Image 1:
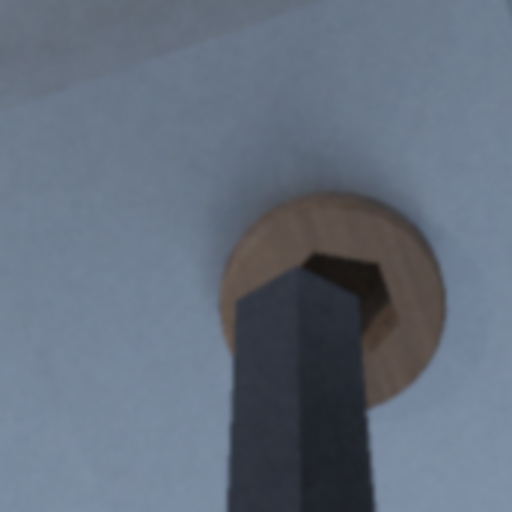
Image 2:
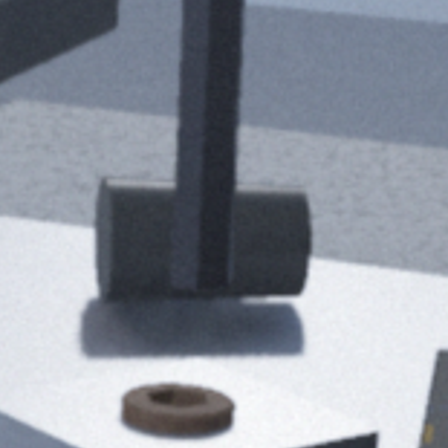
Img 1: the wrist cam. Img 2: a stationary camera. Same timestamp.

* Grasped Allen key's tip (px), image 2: (201, 286)
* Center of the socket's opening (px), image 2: (178, 397)
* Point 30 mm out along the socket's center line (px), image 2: (191, 155)
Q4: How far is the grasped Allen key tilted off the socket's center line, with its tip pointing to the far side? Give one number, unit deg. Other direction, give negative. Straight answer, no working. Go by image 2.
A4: -3
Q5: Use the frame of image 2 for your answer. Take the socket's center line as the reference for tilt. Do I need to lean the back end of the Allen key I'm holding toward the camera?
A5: Yes.
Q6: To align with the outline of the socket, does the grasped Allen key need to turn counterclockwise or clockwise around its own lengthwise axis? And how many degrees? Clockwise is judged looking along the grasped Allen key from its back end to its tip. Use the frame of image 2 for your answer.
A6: Counterclockwise, 18°
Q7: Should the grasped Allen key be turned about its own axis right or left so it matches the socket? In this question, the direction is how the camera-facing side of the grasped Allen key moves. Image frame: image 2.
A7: Right
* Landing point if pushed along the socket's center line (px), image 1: (285, 260)
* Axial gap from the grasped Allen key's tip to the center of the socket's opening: 13 mm
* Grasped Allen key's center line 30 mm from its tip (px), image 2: (212, 39)
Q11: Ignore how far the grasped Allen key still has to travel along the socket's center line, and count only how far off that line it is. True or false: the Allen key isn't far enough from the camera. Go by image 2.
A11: False
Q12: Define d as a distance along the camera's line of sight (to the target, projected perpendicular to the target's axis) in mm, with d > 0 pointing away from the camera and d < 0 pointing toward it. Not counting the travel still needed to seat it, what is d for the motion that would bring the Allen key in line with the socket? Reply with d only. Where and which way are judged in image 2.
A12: -4
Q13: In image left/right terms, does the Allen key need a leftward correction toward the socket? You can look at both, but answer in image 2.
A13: Yes
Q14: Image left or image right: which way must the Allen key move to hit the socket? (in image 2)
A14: Image left
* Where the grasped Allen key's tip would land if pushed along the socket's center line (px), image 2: (195, 389)
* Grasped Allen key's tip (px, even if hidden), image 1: (297, 329)
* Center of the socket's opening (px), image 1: (334, 311)
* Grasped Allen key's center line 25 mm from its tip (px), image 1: (300, 491)
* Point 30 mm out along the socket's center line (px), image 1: (373, 495)
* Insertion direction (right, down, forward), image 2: [-0.02, 0.97, 0.25]
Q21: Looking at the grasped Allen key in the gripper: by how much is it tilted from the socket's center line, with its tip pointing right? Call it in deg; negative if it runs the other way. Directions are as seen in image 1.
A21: 3
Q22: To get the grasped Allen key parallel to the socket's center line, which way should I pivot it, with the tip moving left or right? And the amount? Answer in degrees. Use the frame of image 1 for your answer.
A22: Left, 3°
